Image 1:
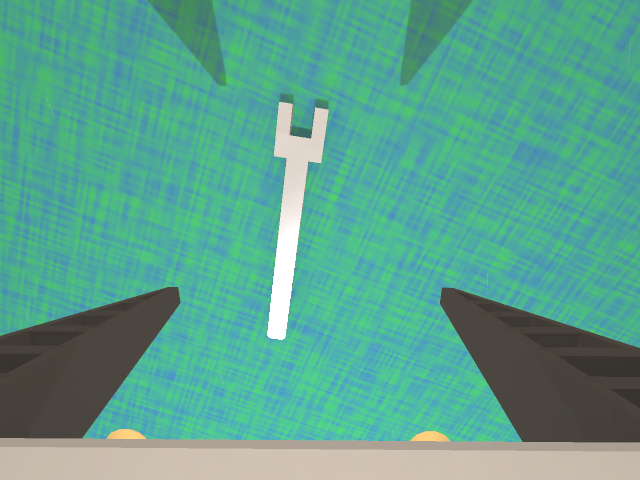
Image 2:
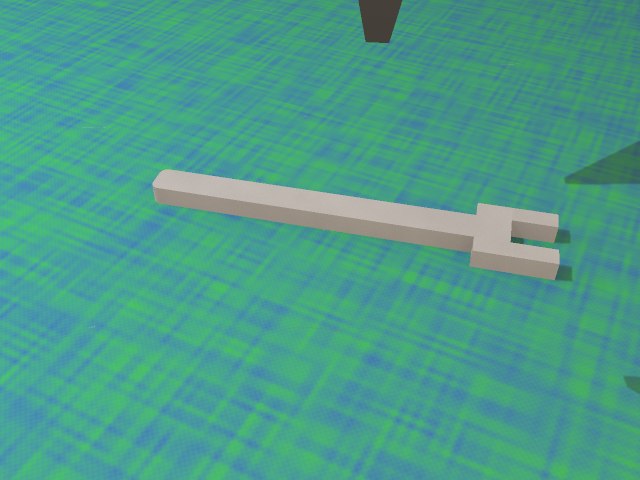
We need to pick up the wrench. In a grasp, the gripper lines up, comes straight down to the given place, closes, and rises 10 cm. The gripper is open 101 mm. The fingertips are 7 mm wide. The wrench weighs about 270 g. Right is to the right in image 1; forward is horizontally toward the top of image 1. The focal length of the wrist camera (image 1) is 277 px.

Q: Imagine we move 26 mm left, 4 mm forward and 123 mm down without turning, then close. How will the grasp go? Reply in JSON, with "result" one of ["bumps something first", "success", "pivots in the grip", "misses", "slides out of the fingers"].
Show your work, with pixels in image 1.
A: Open fingertips: [222, 219] and [346, 219]
Their height above the table: 5 mm
Way in: clear.
The fingers overlap it by 5 mm from their tips.
Width at the pads: 17 mm
Once gripped, the pads press on it about 5° from head-on.
Weight: about 270 g
Center of mass: [290, 224], 4 mm horizontally from the middle of where it's gripped
The pads can hold that.
Answer: {"result": "success"}
